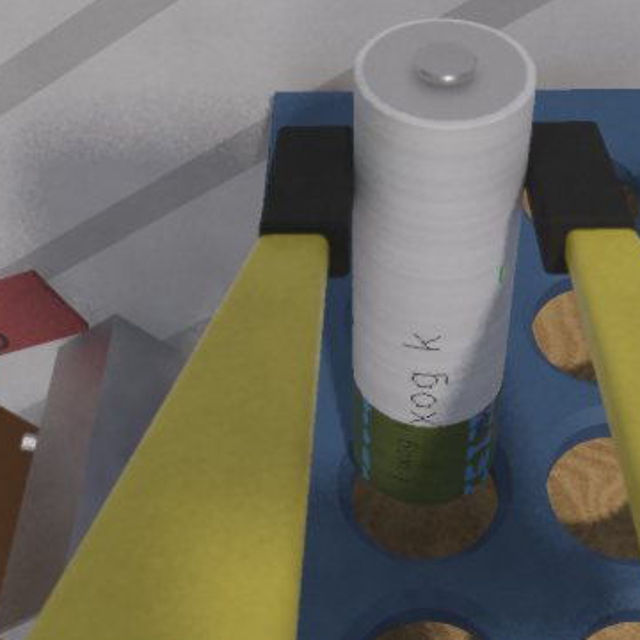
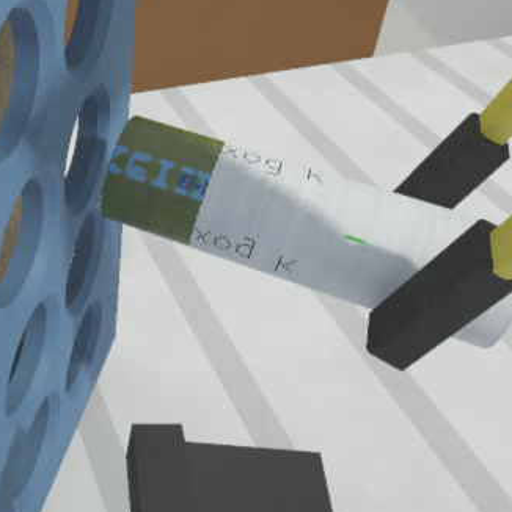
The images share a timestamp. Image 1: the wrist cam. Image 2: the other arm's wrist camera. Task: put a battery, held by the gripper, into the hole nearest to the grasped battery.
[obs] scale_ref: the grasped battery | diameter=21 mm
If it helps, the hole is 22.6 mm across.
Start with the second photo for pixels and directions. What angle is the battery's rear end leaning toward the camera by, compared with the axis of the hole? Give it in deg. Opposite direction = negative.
-2
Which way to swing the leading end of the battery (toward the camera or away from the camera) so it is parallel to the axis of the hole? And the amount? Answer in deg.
away, 2°
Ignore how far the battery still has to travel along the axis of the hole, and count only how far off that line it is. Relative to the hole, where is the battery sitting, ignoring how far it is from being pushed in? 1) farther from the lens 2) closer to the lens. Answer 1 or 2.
1
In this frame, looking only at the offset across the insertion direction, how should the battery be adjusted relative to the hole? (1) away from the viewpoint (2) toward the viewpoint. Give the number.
2
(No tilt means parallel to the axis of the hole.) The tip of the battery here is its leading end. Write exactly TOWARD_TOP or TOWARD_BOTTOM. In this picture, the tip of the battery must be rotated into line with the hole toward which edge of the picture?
TOWARD_BOTTOM
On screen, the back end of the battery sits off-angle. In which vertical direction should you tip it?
Up
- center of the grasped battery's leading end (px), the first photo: (423, 445)
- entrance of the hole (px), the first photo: (424, 481)
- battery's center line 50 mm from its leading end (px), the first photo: (437, 196)
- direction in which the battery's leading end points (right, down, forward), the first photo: [-0.01, 0.79, 0.62]
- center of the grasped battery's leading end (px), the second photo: (118, 165)
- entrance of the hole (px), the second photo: (88, 150)
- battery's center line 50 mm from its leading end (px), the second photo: (383, 251)
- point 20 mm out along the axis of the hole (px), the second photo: (189, 171)
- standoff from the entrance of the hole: 6.1 mm
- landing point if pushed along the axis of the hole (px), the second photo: (88, 159)
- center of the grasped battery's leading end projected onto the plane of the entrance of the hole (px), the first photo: (423, 467)
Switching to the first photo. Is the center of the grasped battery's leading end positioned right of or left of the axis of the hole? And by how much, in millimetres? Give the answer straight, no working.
left, 0.2 mm
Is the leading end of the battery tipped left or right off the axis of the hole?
left
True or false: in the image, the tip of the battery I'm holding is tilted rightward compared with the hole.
False
